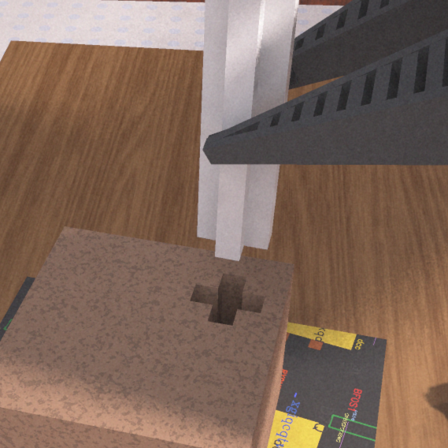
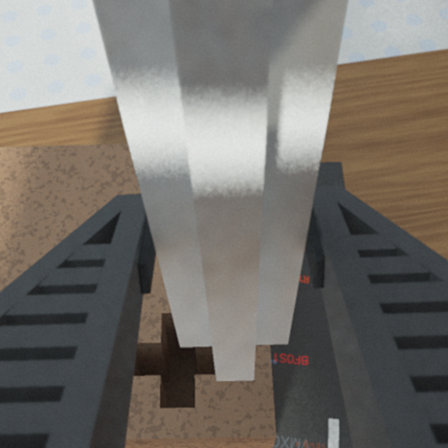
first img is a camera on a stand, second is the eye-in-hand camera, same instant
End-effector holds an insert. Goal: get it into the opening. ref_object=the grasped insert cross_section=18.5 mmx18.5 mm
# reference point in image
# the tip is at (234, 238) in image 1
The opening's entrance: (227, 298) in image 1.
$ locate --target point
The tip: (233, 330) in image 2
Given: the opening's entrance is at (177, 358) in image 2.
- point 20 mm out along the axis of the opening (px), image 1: (230, 239)
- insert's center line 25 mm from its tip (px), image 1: (240, 160)
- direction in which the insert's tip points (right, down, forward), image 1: [-0.03, 0.70, 0.72]
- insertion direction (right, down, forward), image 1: [-0.01, 0.72, 0.70]
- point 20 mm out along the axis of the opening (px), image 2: (170, 318)
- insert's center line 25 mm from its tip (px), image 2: (231, 271)
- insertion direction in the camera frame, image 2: [0.03, 0.51, 0.86]
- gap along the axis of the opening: 11.5 mm
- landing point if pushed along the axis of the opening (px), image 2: (232, 352)
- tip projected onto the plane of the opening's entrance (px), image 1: (232, 271)
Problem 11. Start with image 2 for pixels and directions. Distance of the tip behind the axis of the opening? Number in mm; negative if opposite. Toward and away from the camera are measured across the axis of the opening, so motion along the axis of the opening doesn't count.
0.4
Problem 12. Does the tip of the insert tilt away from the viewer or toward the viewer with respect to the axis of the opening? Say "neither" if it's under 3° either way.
neither
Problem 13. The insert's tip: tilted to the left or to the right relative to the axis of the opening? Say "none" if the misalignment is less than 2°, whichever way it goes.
none
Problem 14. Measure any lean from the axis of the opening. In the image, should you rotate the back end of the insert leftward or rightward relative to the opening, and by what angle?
Rightward, 2°
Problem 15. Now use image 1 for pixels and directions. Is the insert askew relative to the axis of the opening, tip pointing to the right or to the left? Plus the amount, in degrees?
1° left
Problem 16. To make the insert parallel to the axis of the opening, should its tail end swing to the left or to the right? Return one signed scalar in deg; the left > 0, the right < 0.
1
